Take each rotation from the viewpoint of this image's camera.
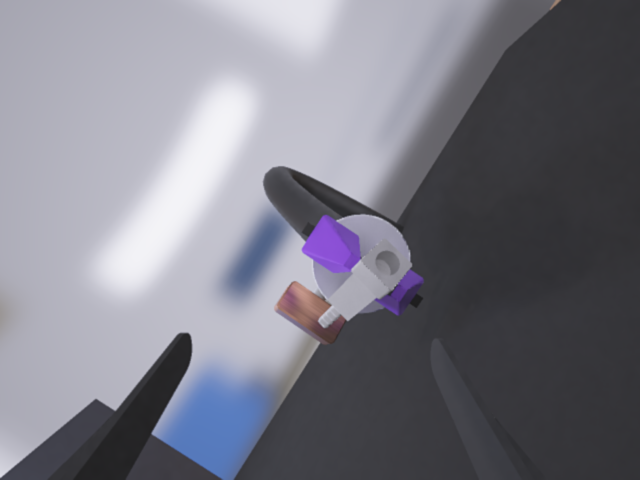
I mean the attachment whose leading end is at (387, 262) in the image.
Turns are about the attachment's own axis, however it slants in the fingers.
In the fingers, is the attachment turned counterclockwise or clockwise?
Clockwise
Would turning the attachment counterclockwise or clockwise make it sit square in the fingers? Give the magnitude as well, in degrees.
16 degrees counterclockwise
